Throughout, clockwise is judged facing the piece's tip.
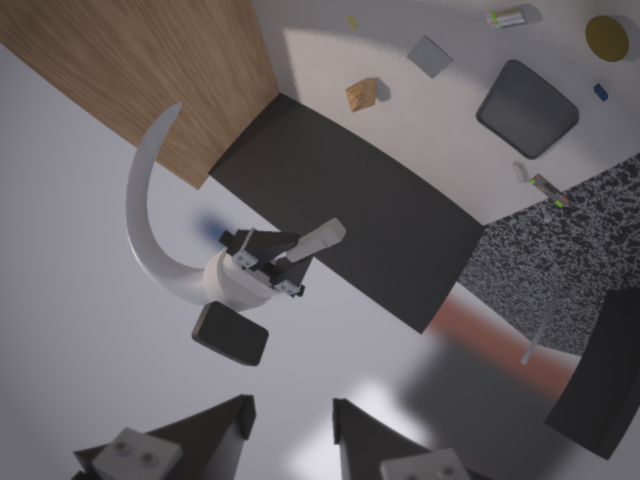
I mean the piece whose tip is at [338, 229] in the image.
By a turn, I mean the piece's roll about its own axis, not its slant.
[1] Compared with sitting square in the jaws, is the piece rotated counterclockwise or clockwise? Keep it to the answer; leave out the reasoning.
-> clockwise
